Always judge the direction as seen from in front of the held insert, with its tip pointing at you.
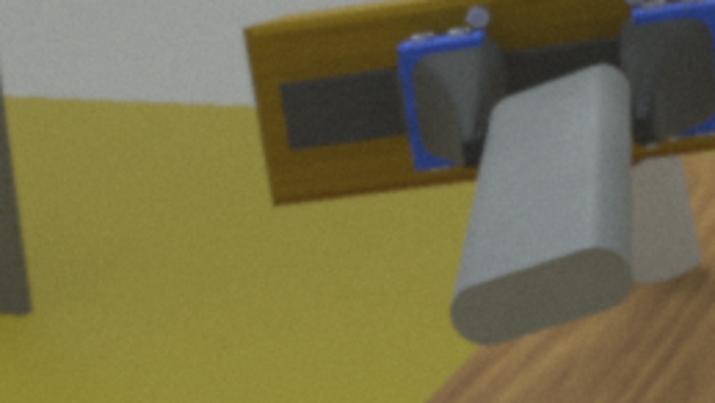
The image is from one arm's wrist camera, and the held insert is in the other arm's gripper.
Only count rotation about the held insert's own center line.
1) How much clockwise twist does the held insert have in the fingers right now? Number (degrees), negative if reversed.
-14
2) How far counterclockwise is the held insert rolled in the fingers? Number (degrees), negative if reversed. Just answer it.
14
